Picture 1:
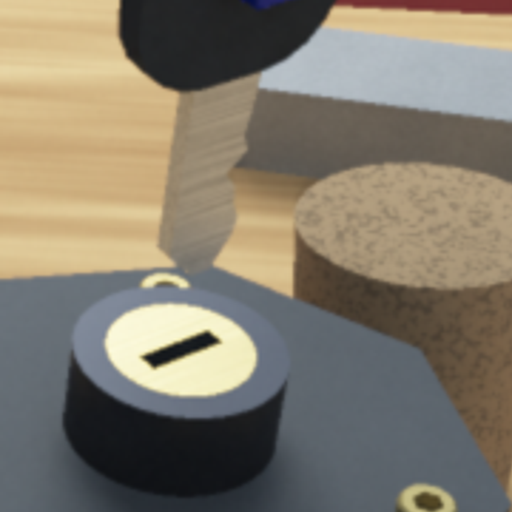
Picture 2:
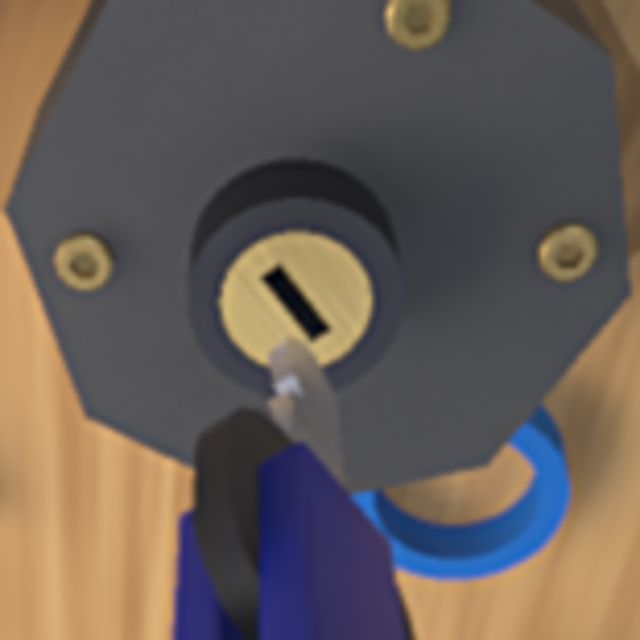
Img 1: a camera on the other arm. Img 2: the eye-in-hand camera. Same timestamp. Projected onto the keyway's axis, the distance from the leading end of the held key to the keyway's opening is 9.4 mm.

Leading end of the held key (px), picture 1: (193, 267)
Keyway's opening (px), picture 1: (181, 349)
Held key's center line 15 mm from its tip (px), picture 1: (214, 126)
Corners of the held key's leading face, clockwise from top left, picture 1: (176, 265), (196, 258), (209, 268), (189, 276)
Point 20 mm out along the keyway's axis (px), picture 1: (207, 168)
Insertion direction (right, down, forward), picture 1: [-0.09, 0.83, 0.55]
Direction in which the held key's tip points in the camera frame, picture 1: [-0.10, 0.83, 0.55]
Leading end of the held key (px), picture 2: (299, 353)
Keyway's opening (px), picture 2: (296, 303)
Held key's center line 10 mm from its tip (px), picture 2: (303, 412)
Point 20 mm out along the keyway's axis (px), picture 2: (304, 416)
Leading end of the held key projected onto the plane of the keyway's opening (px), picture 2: (296, 304)
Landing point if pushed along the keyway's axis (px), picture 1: (180, 349)
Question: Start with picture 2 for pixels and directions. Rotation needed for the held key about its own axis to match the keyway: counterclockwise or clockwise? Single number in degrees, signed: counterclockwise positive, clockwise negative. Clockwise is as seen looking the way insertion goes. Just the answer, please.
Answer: 0
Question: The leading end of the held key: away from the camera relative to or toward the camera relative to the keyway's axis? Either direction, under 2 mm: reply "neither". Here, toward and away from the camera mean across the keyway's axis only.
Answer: neither
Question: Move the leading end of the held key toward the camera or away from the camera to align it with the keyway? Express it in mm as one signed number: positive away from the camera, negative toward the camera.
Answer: 0.0
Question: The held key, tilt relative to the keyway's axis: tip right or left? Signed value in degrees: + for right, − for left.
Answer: 0
